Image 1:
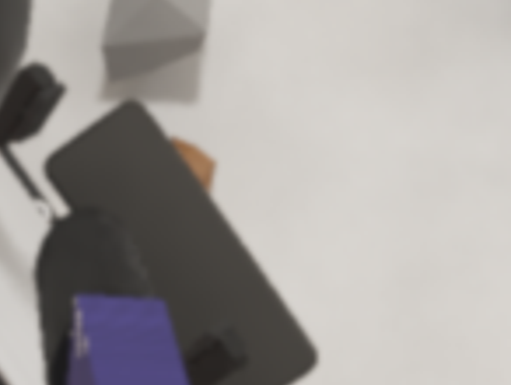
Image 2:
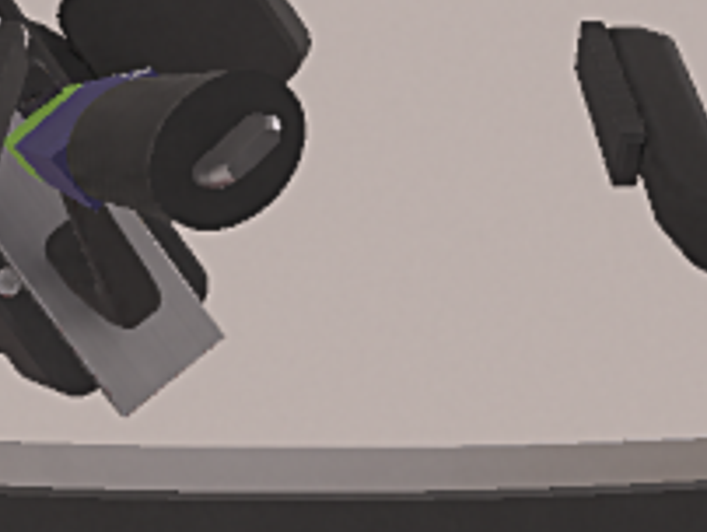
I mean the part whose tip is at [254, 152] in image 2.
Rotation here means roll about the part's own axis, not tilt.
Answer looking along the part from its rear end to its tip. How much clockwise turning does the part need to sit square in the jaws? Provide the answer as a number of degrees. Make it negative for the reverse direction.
-6.1
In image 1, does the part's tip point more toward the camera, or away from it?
Away
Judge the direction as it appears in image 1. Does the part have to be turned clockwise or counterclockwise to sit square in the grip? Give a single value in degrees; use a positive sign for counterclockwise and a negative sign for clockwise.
6.1
